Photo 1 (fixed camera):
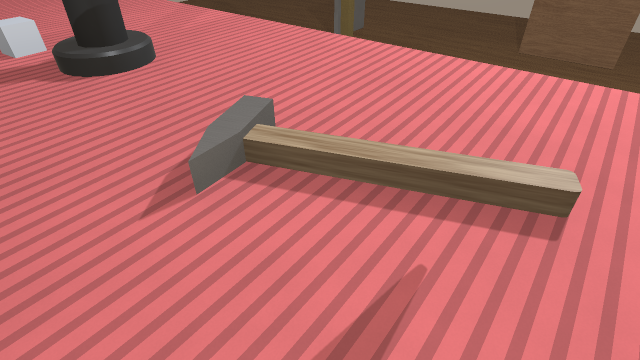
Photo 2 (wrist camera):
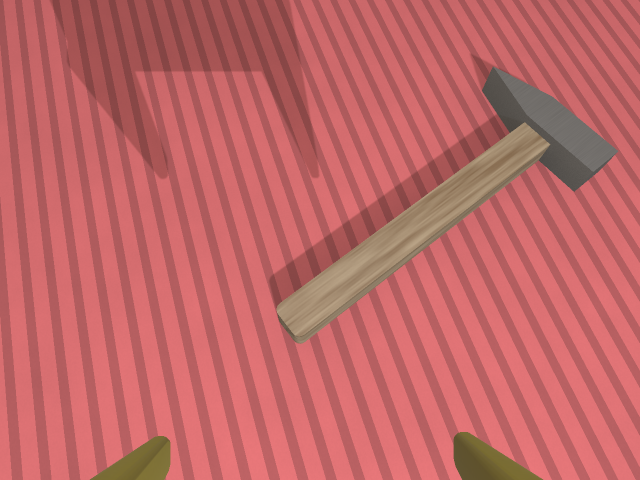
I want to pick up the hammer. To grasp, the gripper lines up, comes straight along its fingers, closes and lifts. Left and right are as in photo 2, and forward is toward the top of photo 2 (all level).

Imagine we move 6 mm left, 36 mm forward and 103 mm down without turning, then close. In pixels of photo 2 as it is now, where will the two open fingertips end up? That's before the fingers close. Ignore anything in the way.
(224, 373) and (375, 371)

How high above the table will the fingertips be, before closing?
11 mm

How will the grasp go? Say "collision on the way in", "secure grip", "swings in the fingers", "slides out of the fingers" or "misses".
misses

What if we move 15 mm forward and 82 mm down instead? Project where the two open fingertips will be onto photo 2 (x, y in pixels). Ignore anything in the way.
(227, 415) and (398, 412)

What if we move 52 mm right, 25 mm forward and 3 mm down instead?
(375, 354) and (628, 351)
